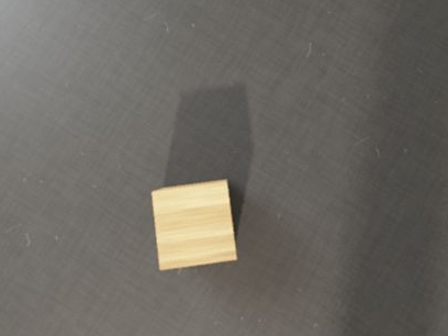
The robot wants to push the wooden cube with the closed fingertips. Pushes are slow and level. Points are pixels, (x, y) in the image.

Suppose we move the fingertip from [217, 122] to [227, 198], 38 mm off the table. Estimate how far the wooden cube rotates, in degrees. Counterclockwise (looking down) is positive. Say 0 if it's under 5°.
-20
